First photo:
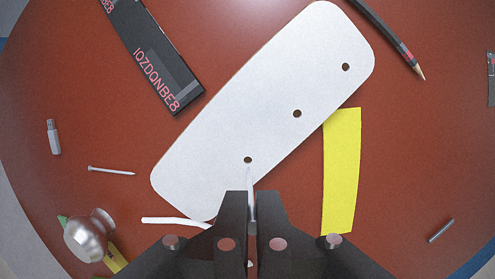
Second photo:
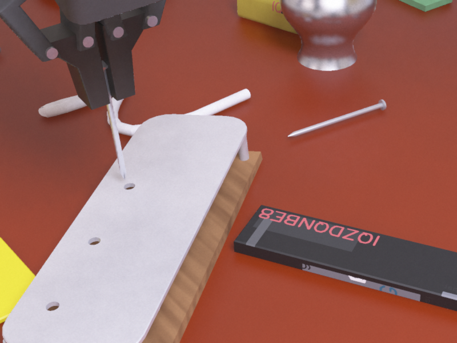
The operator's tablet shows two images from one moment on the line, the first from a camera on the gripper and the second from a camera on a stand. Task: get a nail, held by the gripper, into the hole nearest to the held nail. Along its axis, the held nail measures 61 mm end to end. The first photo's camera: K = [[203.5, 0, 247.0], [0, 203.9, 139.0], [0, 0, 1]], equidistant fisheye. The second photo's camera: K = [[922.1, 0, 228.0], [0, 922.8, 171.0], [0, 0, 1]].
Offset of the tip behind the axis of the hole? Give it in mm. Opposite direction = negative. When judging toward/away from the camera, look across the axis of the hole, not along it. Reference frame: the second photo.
2.6

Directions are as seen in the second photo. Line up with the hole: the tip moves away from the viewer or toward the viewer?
Toward

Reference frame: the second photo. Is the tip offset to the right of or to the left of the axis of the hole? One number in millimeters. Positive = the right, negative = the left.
-1.4

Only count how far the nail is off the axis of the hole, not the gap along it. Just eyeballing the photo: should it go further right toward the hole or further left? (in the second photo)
It should go further right.

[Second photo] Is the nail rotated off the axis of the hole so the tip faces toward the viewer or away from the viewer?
Away
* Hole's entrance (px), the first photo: x=247, y=160
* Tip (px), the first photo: x=248, y=166
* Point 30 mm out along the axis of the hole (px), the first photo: x=246, y=187
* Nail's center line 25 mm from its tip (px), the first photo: x=249, y=183
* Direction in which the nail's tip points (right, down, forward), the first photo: [-0.02, -0.21, 0.98]
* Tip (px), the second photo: x=124, y=179
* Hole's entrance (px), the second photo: x=129, y=186
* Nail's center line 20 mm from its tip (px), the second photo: x=117, y=144
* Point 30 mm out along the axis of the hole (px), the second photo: x=117, y=128
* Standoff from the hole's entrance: 2.5 mm
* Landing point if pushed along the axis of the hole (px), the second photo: x=125, y=183
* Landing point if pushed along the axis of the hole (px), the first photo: x=248, y=164

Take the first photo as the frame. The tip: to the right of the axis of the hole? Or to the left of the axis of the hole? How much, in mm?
0.7 mm right
